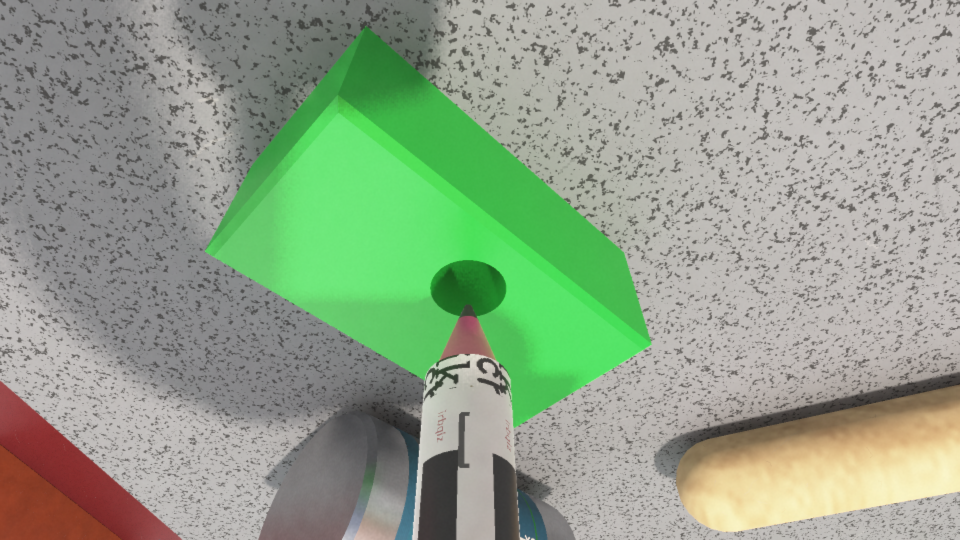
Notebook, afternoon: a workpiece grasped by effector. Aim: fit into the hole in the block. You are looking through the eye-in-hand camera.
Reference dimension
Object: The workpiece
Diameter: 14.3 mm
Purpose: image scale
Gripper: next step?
It's lined up and straight, so guide it straight in.
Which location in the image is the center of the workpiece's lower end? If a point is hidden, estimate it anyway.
(468, 307)
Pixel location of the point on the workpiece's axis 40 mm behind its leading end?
(466, 504)
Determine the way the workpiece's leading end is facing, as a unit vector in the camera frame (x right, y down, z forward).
[-0.01, -0.64, 0.77]
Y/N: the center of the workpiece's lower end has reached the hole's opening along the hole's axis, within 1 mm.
No
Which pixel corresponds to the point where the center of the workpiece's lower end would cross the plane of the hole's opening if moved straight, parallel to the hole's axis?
(468, 289)
